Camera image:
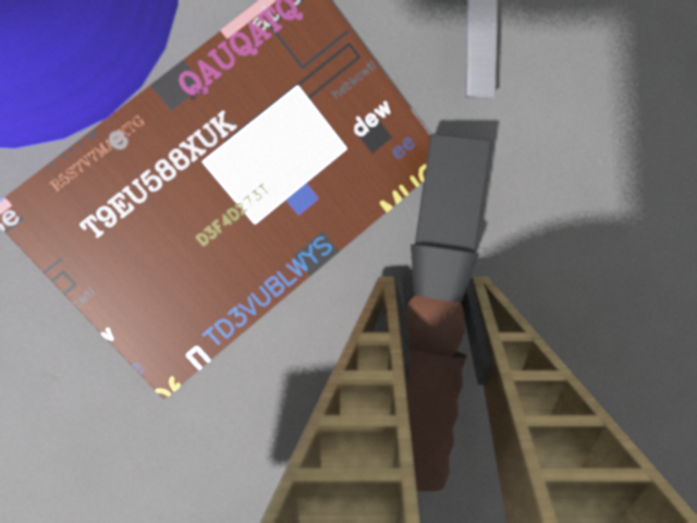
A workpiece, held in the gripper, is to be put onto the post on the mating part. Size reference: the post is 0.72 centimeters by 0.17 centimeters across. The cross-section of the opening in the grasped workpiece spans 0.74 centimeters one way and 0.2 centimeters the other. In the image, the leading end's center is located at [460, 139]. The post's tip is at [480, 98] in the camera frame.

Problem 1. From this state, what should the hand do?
Swing the workpiece's tail end 7° to the right and 3° away from the viewer, pivoting on its leading end. Twist it 21° clockwise, as seen from its tail end. Shift the workpiece 4.1 mm to the right and 1.8 mm away from the viewer. Then slide it straight on.

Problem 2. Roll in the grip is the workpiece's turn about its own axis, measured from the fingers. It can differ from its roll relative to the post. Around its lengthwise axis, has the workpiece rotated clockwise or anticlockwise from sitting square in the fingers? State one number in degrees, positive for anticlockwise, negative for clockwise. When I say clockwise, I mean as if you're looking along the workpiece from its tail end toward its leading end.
10

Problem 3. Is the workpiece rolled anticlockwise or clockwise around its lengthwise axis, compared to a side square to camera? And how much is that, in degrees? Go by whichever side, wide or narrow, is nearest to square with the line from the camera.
0°

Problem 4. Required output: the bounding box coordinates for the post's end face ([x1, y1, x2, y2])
[466, 97, 494, 99]

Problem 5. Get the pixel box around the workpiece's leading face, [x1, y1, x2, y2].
[430, 133, 492, 145]

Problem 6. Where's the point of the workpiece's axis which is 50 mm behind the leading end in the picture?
[428, 359]

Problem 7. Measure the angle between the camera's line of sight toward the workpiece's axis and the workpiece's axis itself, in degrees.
80°

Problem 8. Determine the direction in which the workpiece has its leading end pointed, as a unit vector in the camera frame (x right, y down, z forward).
[0.14, -0.99, -0.06]

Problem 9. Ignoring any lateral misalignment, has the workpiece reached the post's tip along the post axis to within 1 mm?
No

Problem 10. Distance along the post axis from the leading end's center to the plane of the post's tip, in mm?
9.2 mm

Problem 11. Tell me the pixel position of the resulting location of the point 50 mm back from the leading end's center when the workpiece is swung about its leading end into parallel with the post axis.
[457, 359]

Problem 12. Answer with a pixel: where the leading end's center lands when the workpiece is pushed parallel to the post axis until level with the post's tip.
[461, 97]
